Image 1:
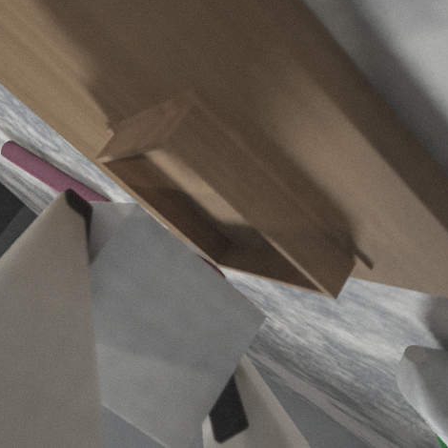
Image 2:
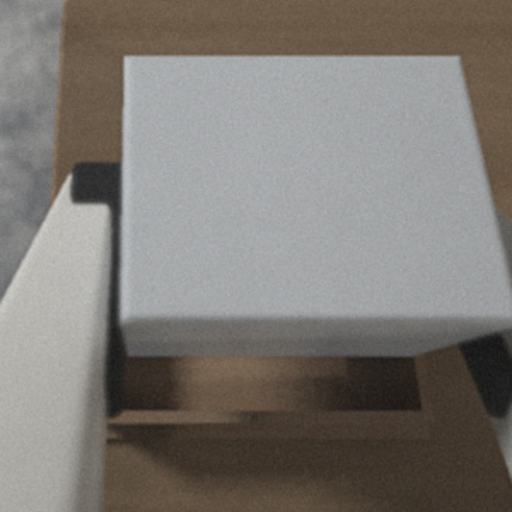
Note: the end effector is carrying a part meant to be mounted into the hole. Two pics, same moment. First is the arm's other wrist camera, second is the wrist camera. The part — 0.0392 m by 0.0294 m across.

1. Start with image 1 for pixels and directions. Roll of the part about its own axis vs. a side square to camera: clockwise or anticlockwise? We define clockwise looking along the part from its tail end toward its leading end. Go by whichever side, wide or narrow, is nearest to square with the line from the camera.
Clockwise

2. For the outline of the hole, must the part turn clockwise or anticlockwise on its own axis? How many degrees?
0°

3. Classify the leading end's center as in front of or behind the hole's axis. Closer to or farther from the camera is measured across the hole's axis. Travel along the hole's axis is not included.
Behind
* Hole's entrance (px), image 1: [198, 220]
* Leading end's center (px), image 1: [170, 251]
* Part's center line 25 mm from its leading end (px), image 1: [108, 341]
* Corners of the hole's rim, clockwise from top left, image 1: [100, 162], [167, 147], [324, 293], [217, 264]
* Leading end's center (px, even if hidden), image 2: [261, 248]
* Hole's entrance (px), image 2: [255, 281]
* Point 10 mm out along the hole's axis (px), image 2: [264, 269]
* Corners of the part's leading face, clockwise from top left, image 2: [134, 157], [375, 157], [405, 351], [132, 351]
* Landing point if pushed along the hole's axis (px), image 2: [253, 261]
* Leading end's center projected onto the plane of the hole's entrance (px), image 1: [192, 219]
